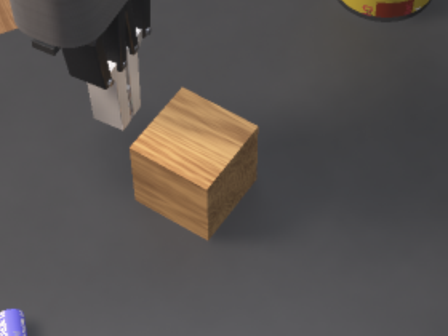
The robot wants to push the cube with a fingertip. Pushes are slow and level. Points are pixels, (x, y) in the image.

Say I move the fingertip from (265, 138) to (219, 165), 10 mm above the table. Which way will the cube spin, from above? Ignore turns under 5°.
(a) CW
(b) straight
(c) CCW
b
